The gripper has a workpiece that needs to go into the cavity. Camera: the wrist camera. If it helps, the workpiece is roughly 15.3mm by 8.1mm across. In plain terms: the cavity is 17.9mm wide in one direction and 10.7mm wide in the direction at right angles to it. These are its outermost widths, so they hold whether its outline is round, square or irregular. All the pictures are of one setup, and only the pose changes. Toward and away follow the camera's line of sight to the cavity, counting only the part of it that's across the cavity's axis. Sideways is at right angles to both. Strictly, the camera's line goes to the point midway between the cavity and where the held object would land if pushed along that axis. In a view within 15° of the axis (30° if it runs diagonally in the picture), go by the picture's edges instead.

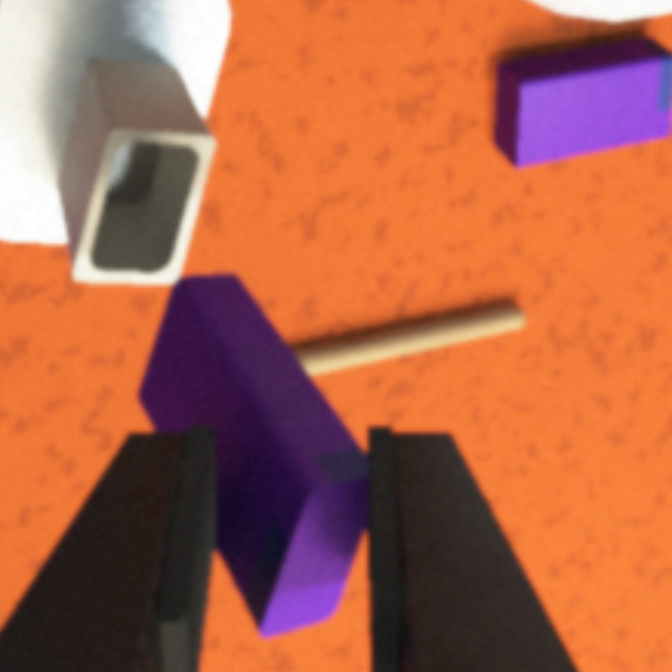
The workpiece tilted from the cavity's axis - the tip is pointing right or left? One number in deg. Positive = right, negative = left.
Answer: -10
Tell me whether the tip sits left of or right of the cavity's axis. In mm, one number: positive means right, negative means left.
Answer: 0.1
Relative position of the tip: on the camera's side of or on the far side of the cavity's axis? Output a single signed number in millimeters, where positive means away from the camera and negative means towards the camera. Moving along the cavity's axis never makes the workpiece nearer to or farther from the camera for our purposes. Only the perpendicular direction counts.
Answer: 2.9
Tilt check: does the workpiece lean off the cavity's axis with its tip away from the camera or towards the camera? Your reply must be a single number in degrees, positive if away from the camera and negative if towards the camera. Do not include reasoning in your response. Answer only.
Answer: -7
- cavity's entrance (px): [144, 208]
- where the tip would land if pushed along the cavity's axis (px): [152, 227]

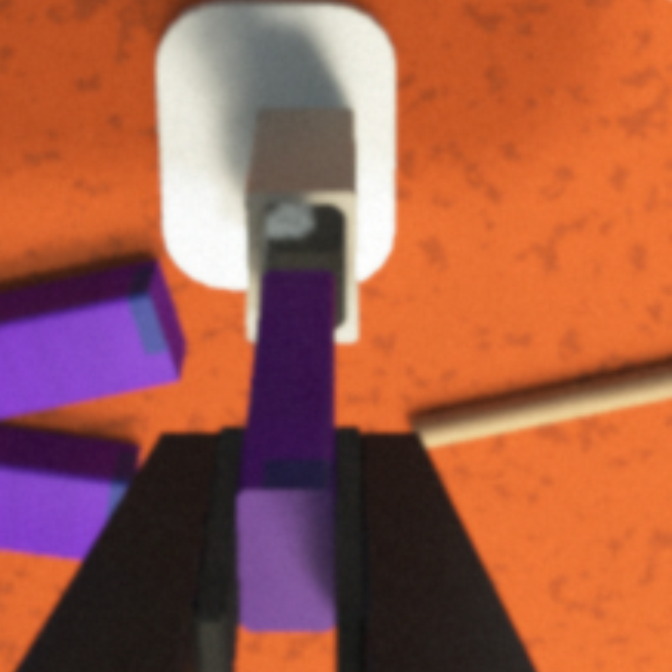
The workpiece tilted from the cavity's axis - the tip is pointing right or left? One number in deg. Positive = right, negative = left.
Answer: 0
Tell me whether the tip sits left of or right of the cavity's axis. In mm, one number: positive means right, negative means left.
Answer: 0.0
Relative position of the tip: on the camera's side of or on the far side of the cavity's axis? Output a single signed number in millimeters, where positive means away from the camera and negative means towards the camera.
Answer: 0.0
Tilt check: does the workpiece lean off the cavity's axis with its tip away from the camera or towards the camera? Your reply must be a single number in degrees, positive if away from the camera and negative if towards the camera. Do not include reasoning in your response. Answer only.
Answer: 0
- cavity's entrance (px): [302, 269]
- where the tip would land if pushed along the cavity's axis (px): [302, 269]

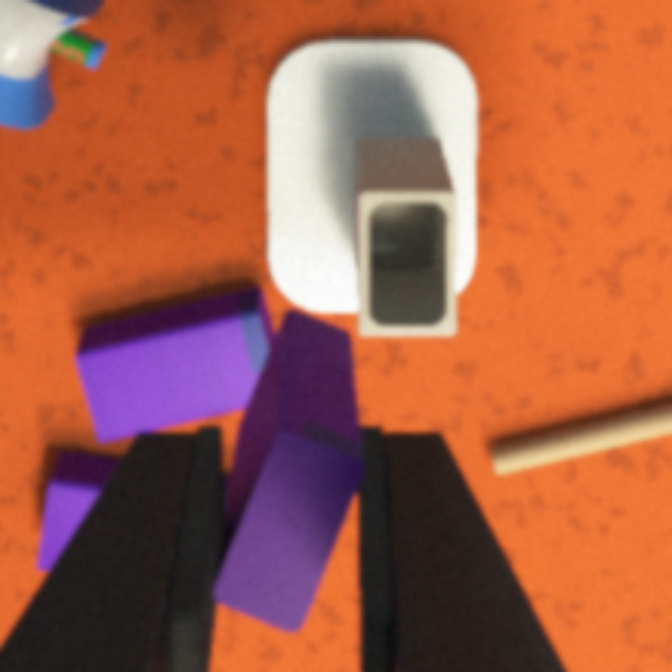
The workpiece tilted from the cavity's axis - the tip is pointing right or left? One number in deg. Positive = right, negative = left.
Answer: -1
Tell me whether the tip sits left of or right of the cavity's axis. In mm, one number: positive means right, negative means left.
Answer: -14.6
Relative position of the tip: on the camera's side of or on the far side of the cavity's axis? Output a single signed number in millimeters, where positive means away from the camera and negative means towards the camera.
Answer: -1.1
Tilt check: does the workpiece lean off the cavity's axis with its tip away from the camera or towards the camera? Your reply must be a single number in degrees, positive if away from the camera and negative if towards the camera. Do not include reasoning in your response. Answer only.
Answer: 9
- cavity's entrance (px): [407, 265]
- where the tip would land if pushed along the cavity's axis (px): [300, 262]

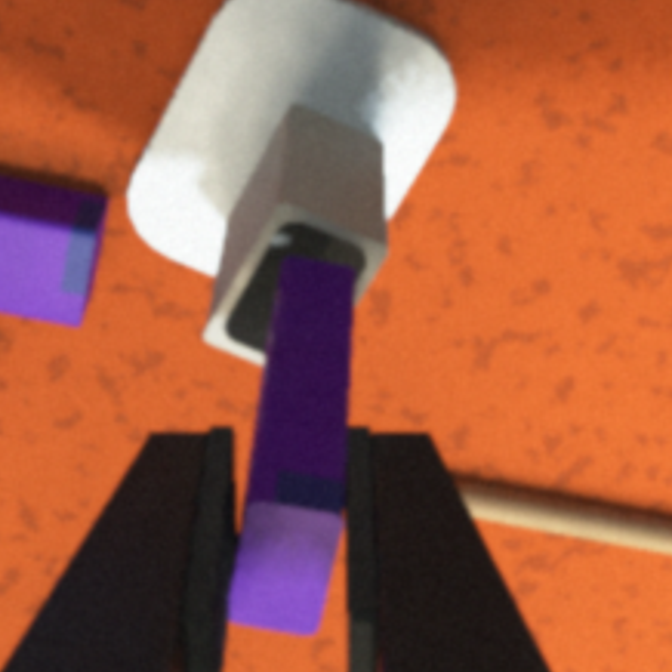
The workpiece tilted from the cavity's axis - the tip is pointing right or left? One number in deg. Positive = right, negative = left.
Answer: 1
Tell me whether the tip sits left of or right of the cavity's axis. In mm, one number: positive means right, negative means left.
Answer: 1.8
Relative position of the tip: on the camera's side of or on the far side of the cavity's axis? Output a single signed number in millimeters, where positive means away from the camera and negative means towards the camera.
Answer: 1.4
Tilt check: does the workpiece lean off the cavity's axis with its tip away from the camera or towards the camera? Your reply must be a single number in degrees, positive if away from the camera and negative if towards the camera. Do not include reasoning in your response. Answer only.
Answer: -3
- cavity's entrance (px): [294, 295]
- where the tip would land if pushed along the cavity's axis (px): [310, 306]

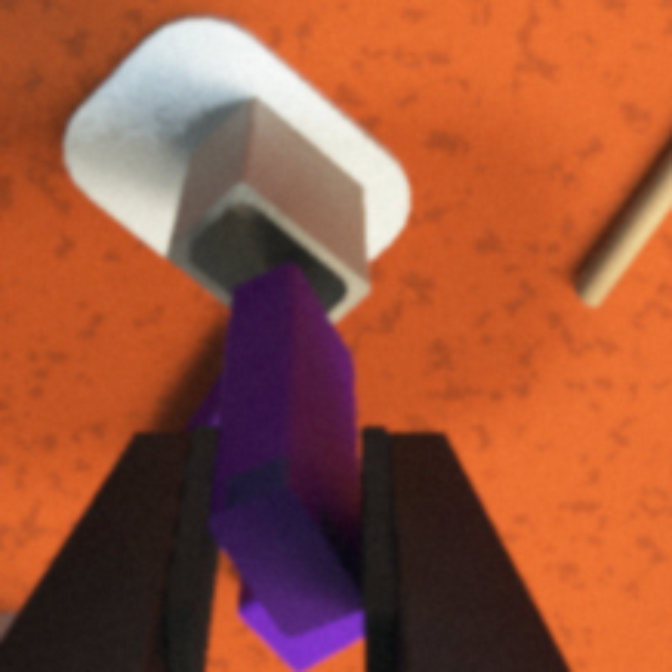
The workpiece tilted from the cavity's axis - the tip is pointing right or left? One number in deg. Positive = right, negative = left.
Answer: -1
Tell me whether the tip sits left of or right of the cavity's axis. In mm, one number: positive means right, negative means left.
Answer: 3.3
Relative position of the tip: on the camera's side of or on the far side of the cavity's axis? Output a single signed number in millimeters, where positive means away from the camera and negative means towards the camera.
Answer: 2.1
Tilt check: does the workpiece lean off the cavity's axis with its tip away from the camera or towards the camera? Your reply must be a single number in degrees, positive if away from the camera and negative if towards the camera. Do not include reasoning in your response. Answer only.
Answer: -1
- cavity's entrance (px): [268, 271]
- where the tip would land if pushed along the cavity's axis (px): [295, 289]

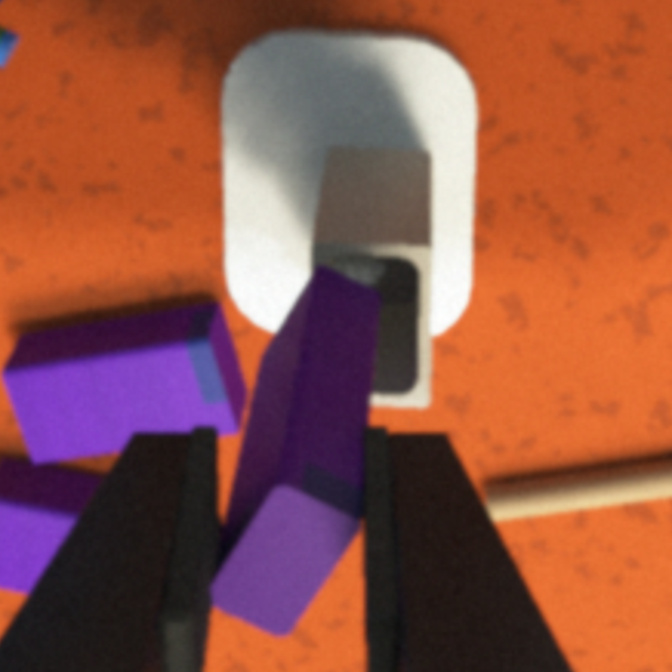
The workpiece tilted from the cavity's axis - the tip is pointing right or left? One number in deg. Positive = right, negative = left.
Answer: 1
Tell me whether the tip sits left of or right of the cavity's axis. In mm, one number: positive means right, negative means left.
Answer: -5.6
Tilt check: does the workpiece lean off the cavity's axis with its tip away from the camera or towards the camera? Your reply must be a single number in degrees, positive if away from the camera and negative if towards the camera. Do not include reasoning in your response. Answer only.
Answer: -2
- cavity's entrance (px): [370, 326]
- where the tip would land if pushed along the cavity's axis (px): [320, 322]

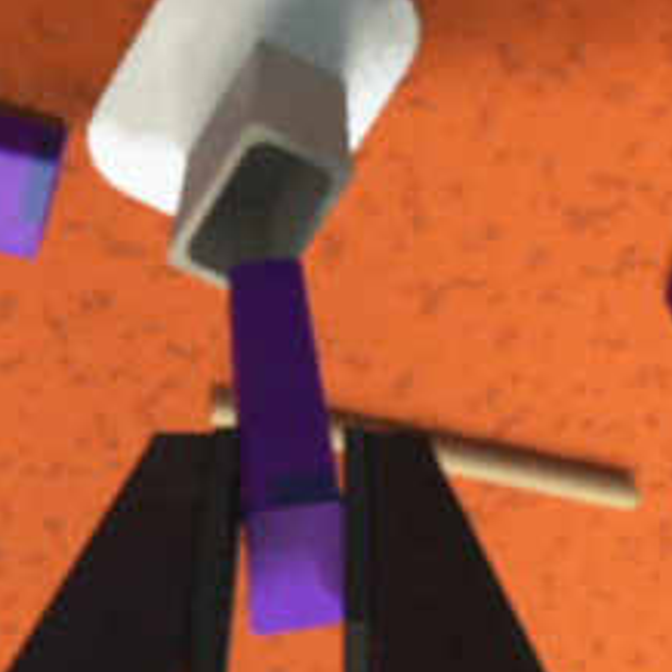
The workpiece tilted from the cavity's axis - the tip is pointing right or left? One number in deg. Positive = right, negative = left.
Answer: -8
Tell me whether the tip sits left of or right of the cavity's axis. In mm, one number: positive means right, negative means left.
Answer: 1.5
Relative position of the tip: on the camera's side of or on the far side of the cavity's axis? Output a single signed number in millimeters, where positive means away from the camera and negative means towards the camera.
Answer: 8.3
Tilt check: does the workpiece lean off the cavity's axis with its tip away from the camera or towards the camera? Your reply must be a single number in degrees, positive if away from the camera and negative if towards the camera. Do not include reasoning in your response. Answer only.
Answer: -5
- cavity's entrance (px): [258, 217]
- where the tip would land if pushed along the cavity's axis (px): [267, 280]

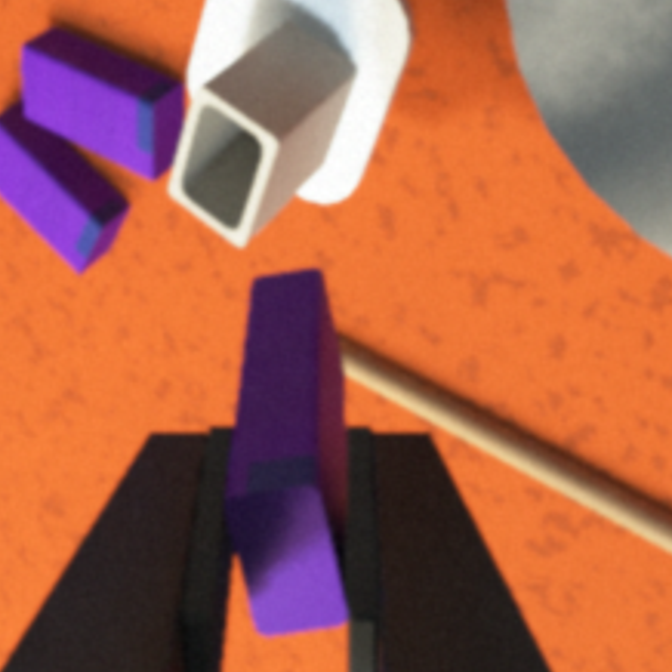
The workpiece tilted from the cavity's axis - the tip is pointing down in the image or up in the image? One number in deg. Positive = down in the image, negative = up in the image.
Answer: -22
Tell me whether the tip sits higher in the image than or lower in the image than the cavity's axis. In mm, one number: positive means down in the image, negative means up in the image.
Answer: 20.0
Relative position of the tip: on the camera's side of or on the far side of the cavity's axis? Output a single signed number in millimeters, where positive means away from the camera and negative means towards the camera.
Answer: -12.2
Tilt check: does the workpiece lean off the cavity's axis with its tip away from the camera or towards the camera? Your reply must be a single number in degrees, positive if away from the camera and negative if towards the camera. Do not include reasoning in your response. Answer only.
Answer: 24
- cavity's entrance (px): [220, 168]
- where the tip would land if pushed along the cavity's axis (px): [373, 242]
